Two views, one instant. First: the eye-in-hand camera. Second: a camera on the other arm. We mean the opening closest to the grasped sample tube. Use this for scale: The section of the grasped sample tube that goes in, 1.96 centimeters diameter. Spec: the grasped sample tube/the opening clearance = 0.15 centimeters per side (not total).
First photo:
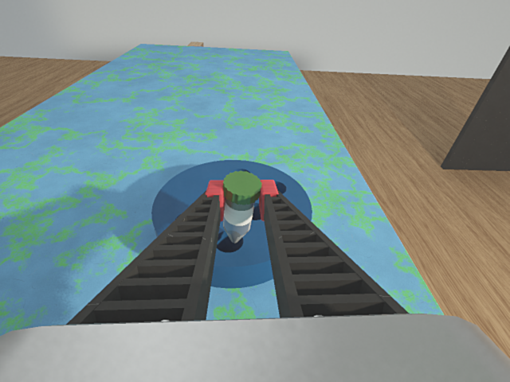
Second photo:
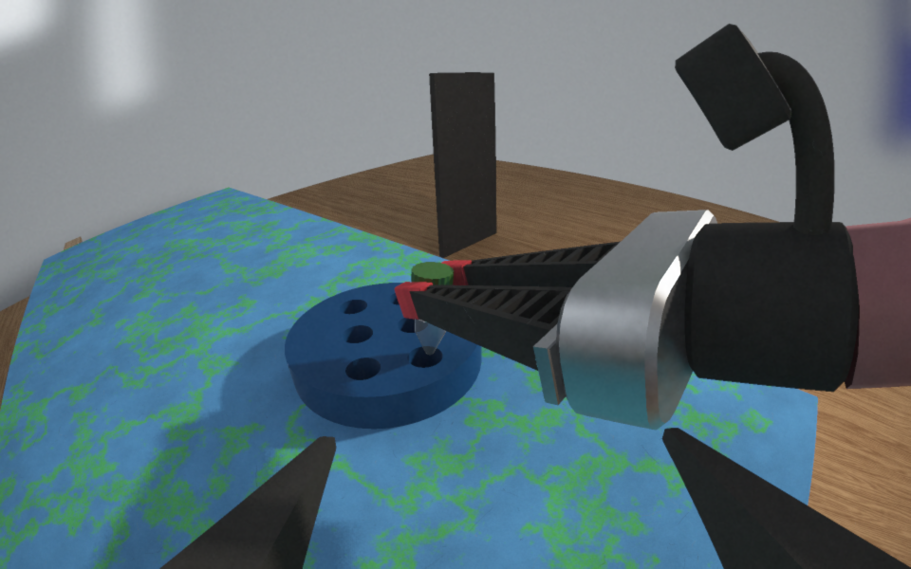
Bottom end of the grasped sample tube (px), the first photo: (234, 240)
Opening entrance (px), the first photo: (228, 241)
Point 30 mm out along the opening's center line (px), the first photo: (228, 212)
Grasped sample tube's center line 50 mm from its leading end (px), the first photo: (241, 192)
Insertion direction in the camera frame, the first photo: [-0.05, 0.78, 0.62]
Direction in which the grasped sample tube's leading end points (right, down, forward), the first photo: [-0.14, 0.74, 0.65]
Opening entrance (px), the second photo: (425, 356)
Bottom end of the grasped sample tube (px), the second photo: (429, 352)
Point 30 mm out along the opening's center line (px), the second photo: (421, 316)
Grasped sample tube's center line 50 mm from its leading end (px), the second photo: (432, 282)
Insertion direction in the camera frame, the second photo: [0.04, 0.88, 0.48]
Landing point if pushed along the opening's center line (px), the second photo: (429, 353)
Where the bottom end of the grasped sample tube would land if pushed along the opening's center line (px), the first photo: (234, 240)

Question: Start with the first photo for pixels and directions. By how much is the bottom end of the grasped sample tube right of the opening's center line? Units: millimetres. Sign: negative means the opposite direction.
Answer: 4.3

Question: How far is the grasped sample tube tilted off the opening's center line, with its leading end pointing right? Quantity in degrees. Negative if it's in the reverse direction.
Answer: -5

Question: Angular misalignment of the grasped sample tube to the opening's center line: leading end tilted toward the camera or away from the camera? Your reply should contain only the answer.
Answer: Away

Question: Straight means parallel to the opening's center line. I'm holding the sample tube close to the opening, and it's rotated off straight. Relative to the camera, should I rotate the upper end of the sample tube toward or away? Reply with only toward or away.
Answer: away

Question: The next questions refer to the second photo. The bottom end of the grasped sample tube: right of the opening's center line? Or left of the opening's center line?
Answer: Right
